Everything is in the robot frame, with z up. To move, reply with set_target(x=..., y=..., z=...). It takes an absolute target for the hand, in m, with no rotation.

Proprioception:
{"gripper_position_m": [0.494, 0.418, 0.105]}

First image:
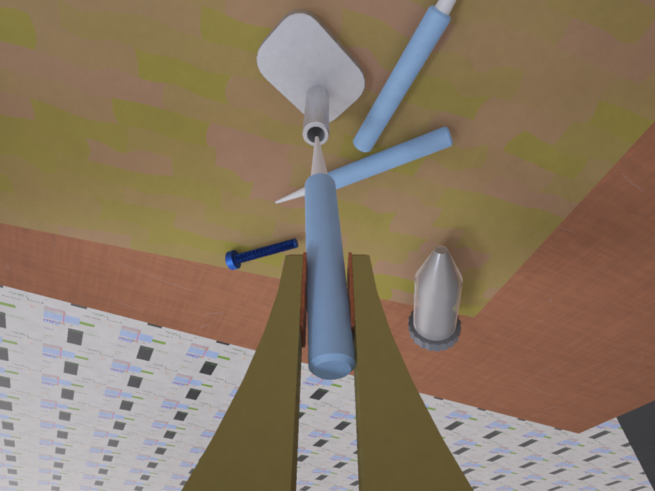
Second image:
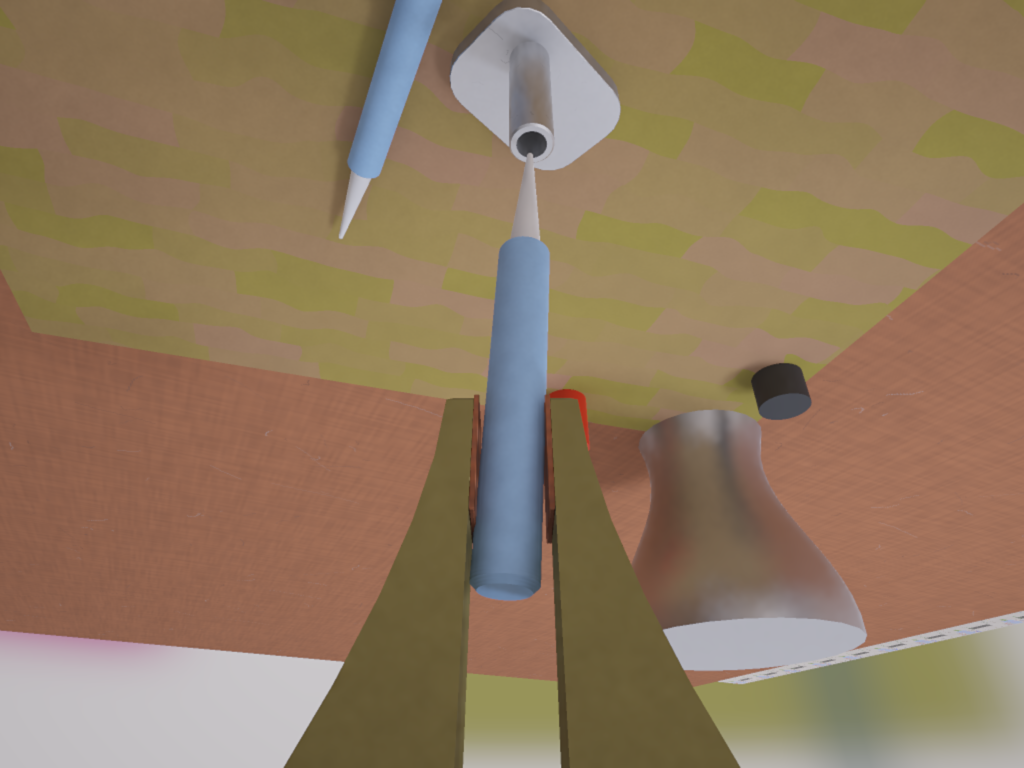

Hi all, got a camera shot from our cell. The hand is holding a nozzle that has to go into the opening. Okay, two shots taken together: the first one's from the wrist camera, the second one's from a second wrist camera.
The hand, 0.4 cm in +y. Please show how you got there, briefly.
Now at [0.494, 0.418, 0.105]
Move by [0.000, 0.004, 0.000]
x: 0.494 + 0.000 = 0.494
y: 0.418 + 0.004 = 0.422
z: 0.105 + 0.000 = 0.105
So: set_target(x=0.494, y=0.422, z=0.105)
